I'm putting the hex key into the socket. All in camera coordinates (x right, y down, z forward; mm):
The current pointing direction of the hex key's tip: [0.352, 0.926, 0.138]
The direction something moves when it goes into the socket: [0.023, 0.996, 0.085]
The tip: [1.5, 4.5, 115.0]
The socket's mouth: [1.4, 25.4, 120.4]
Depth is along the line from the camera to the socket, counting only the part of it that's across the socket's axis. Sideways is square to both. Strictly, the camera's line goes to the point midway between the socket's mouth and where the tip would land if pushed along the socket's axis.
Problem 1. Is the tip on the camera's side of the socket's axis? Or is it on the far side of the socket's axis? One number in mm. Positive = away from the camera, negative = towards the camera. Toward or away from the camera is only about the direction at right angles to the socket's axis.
-3.6
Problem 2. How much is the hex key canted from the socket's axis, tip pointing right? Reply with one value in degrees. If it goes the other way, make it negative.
19
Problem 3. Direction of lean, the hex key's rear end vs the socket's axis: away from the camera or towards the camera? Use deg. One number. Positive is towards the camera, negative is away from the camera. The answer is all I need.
4
